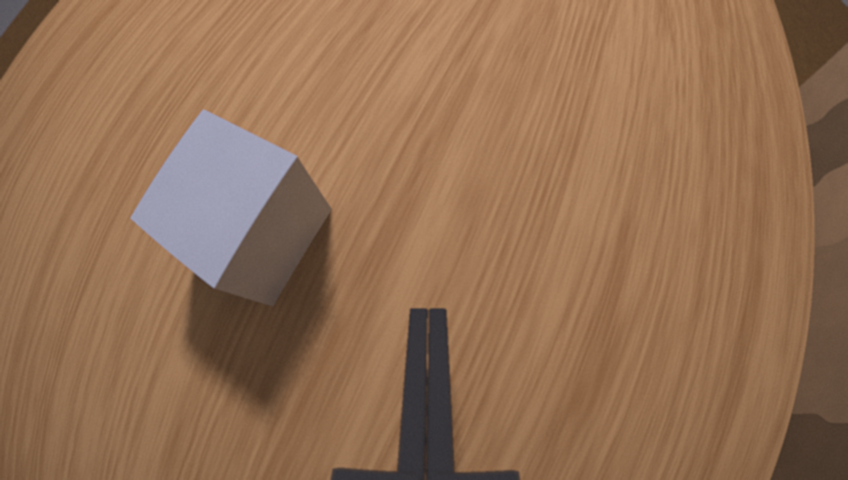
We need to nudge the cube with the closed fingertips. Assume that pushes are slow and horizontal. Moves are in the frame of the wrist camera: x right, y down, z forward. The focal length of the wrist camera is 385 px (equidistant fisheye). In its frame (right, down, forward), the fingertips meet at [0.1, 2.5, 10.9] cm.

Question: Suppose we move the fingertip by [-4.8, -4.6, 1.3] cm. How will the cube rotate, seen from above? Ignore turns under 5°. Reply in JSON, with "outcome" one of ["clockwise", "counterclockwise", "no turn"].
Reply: {"outcome": "counterclockwise"}

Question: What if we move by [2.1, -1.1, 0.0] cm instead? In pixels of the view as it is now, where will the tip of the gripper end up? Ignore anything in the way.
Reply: [499, 289]
